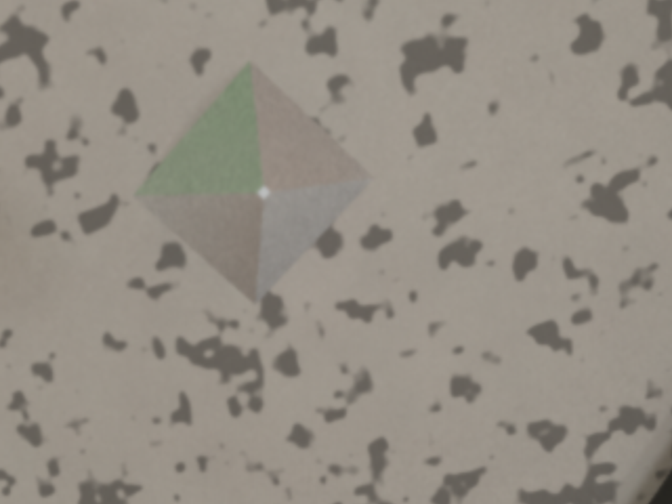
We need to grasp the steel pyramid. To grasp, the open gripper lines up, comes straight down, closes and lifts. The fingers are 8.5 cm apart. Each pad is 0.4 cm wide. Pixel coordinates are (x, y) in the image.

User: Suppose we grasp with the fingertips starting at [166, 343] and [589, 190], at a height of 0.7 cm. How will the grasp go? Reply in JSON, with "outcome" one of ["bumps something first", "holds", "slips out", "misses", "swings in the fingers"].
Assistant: {"outcome": "misses"}
